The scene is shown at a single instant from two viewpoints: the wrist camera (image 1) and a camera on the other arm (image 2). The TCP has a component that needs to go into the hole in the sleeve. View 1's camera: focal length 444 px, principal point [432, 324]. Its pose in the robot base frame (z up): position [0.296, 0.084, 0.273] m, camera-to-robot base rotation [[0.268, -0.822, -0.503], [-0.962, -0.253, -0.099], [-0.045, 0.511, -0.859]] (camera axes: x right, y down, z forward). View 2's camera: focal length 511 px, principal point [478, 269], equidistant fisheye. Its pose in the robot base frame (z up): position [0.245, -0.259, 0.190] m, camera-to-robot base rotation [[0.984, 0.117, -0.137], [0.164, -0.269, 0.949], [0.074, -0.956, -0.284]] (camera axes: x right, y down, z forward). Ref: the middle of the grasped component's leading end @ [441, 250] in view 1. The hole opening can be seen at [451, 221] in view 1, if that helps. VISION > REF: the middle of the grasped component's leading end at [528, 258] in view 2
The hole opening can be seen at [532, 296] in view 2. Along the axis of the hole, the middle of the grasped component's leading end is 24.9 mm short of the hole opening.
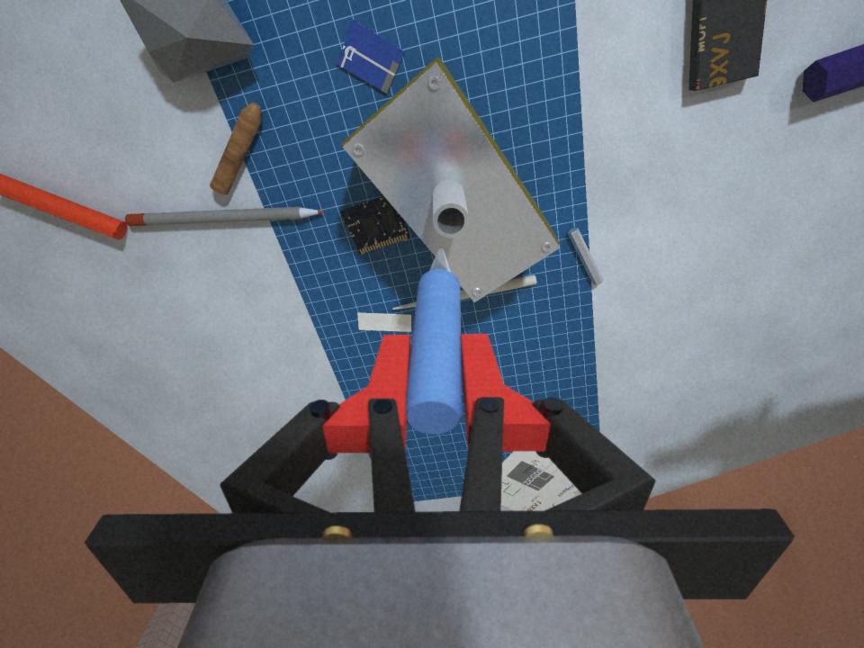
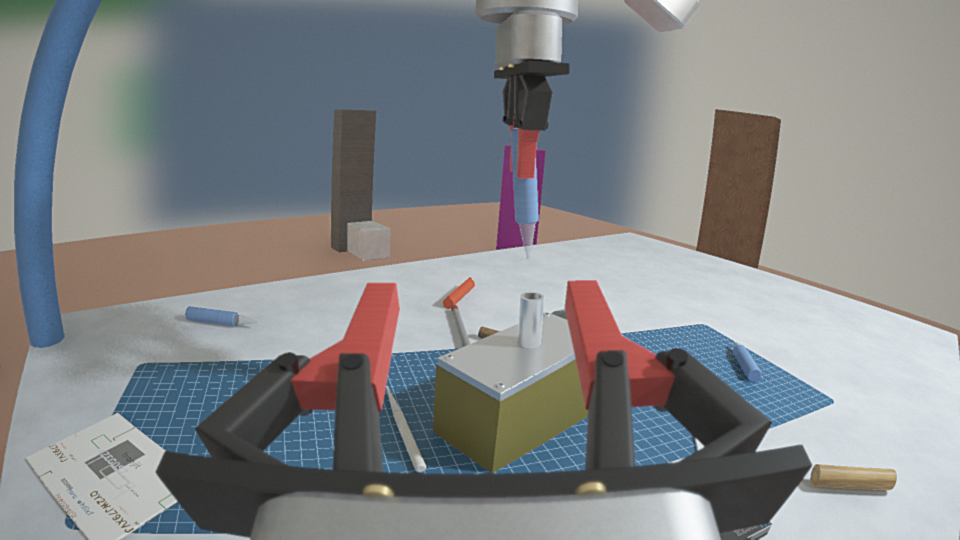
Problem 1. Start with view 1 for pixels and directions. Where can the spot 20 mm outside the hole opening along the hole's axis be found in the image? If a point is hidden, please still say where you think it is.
[452, 239]
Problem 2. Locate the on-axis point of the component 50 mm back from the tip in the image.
[437, 329]
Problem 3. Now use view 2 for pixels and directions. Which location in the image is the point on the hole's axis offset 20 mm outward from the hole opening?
[534, 268]
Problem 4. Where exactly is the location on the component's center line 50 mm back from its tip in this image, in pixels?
[525, 184]
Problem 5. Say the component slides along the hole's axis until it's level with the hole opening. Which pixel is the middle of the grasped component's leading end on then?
[526, 293]
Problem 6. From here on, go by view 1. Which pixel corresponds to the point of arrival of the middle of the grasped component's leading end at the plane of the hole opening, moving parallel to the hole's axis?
[440, 227]
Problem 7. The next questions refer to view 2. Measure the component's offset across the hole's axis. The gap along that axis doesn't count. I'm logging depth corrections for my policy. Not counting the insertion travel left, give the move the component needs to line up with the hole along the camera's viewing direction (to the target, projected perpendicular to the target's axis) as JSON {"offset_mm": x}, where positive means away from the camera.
{"offset_mm": -4.1}
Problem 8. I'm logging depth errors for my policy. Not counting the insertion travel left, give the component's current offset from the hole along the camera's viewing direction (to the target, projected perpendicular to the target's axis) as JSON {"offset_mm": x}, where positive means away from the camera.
{"offset_mm": 4.1}
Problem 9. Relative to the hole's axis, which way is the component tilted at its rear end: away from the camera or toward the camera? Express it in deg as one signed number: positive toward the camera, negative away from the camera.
-1
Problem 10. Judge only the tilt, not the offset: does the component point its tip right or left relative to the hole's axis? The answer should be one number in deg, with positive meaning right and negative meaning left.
5
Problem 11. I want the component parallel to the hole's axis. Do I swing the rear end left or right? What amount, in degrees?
right, 5 degrees
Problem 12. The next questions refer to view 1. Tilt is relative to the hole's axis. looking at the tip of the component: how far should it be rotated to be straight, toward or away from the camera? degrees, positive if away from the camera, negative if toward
+5°
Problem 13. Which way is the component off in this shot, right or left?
It's off to the left.
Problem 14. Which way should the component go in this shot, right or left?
It should go right.
